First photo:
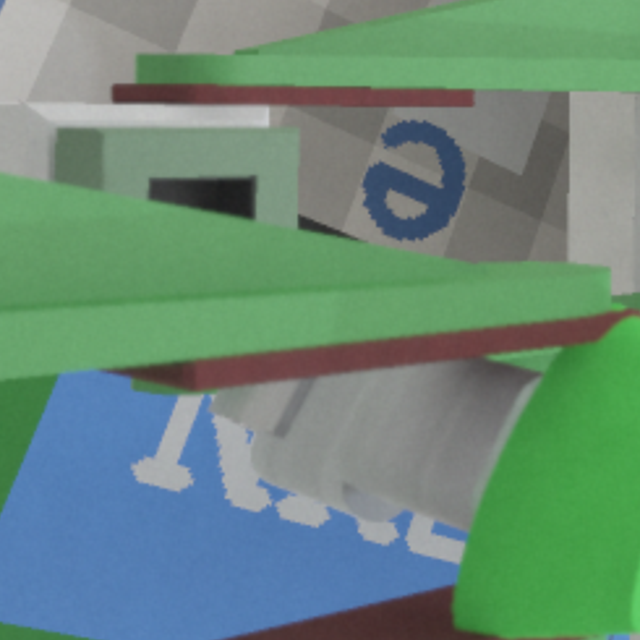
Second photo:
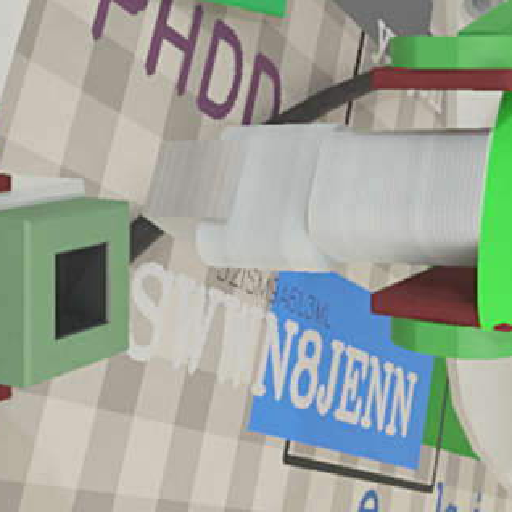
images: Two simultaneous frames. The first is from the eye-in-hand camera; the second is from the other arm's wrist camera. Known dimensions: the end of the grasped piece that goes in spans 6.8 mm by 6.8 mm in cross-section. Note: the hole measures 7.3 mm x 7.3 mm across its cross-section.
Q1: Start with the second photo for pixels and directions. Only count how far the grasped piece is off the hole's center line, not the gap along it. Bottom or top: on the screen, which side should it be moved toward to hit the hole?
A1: bottom
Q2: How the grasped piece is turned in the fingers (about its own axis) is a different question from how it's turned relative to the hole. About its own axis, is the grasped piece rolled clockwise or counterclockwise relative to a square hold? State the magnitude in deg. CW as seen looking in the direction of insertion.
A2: clockwise, 30°
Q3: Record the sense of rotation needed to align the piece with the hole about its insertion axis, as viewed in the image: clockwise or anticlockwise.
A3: anticlockwise
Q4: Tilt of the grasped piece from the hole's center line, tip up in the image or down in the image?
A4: down
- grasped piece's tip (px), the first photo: x=274, y=381
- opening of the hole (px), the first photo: x=203, y=232
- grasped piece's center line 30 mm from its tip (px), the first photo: x=560, y=470
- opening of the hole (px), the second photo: x=83, y=289
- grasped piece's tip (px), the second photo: x=172, y=194
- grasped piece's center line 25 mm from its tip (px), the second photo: x=450, y=197
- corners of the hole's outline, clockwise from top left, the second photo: x=56, y=255, x=108, y=243, x=108, y=321, x=56, y=338
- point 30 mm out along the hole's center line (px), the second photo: x=390, y=332
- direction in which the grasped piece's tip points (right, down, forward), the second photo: [-0.85, 0.05, 0.52]
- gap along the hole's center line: 9.8 mm
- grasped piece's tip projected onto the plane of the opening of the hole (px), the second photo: x=83, y=187
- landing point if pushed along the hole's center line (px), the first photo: x=200, y=366
